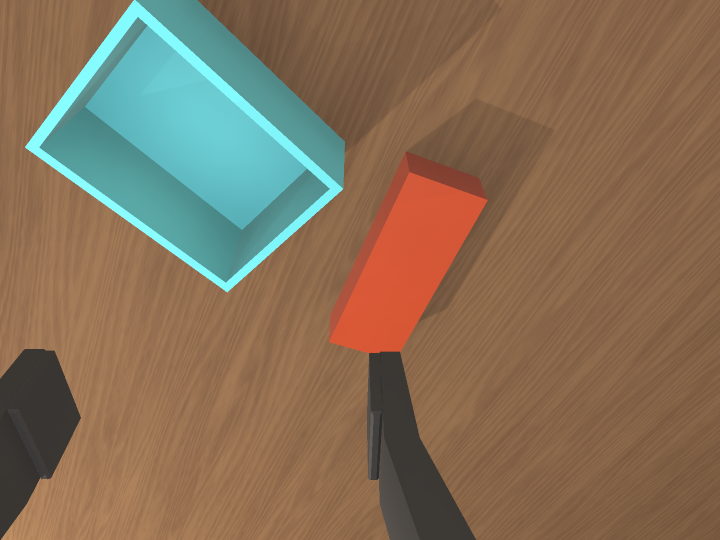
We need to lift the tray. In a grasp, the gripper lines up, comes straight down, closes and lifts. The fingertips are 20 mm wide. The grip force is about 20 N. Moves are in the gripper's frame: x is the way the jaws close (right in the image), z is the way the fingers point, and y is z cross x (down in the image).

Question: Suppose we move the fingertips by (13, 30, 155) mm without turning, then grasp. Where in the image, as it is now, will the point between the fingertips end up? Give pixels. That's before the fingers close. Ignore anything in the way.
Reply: (320, 182)

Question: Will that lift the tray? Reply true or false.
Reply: true
